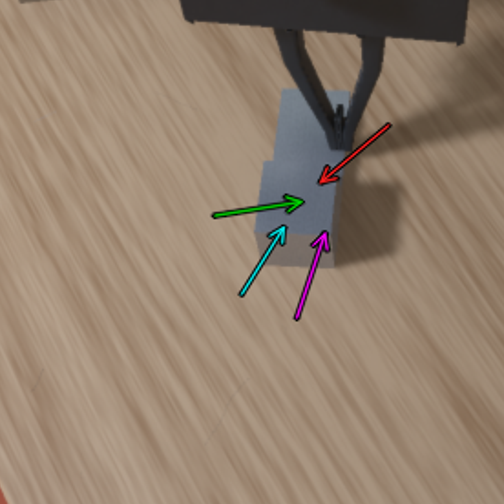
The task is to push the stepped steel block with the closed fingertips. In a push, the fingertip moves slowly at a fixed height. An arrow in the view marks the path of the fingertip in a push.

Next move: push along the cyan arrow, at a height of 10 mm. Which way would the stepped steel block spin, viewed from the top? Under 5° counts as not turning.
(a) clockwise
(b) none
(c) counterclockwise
b
